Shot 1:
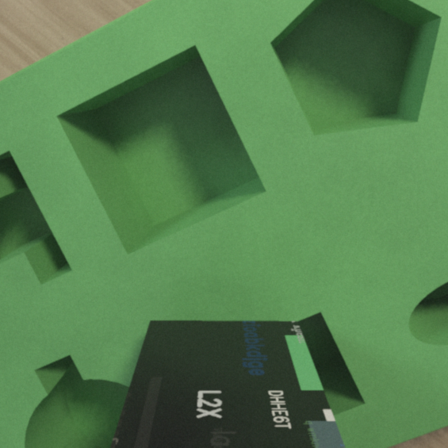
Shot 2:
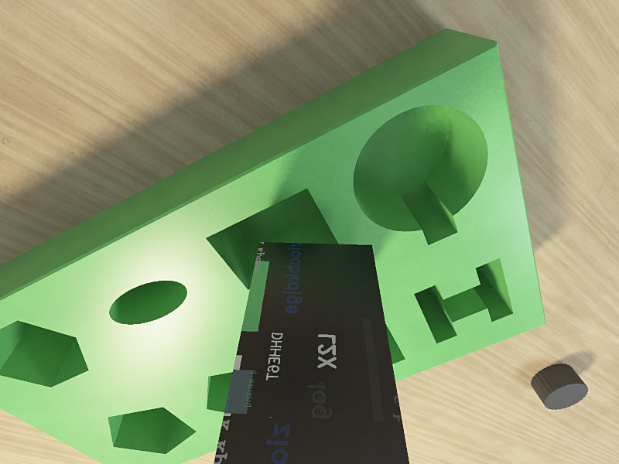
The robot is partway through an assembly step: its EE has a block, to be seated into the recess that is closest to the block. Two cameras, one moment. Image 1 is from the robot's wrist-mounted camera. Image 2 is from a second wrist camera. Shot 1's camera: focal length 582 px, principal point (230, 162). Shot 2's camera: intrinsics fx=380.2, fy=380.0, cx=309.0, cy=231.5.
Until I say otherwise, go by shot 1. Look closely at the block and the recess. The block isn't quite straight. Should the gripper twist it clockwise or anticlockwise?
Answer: anticlockwise
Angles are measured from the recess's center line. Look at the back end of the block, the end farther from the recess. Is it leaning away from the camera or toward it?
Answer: Toward it
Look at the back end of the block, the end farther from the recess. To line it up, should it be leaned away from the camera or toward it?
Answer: Away
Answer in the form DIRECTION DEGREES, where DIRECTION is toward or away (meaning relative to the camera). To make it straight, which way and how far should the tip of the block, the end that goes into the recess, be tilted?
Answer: toward 4
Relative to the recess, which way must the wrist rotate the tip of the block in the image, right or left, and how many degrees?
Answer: Right, 7 degrees
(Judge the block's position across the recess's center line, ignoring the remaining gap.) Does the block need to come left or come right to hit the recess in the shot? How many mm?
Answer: Right, 13 mm
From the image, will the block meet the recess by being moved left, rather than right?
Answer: No
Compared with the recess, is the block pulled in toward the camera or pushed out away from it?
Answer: Pulled in
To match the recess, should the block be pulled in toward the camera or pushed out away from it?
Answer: Pushed out
